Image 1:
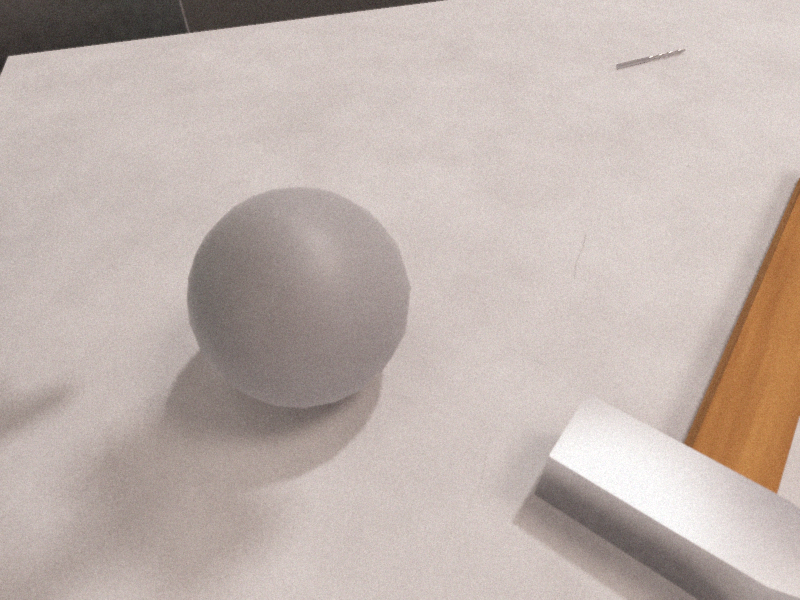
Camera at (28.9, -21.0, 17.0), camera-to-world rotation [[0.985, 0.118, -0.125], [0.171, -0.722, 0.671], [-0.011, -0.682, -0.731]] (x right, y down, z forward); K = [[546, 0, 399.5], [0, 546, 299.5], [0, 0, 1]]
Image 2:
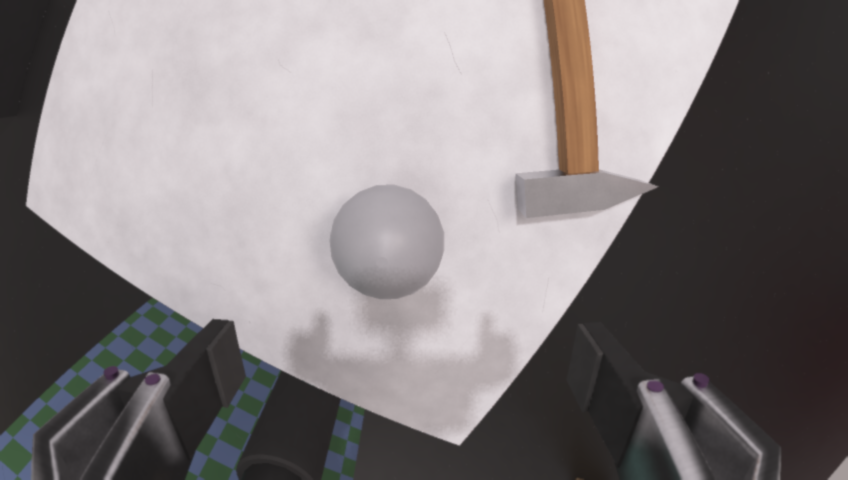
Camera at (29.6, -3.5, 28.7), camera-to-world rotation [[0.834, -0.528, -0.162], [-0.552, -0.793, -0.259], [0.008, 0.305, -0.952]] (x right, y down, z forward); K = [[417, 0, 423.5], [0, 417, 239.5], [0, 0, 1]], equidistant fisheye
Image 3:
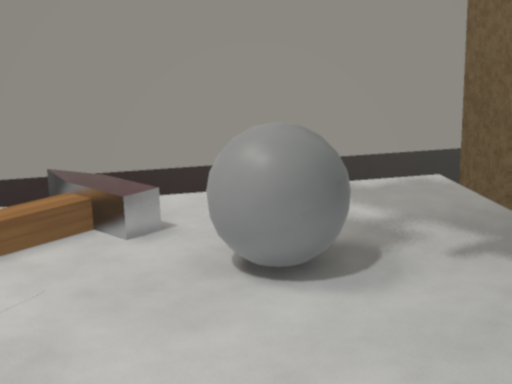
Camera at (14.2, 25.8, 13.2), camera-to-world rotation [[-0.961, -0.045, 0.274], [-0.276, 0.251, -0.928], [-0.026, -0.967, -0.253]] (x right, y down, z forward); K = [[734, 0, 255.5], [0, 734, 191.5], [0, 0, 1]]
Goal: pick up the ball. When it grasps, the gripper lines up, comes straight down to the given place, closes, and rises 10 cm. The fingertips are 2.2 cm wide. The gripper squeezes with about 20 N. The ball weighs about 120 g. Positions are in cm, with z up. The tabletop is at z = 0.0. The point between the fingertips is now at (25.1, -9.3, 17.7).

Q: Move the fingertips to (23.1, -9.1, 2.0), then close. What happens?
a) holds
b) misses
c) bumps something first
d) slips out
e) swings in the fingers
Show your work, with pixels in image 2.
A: Open fingertips: (306, 235) and (467, 236)
Their height above the table: 2.0 cm
Way in: clear.
The fingers overlap it by 5.3 cm from their tips.
Width at the pads: 7.2 cm
Once gripped, the pads press on it head-on.
Weight: about 120 g
Center of mass: (387, 242), 0.1 cm horizontally from the middle of where it's gripped
The pads can hold that.
Answer: a

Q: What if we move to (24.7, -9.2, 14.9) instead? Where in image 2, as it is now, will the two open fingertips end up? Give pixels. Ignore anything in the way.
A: (256, 313) and (537, 316)

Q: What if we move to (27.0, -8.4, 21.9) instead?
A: (200, 379) and (677, 375)
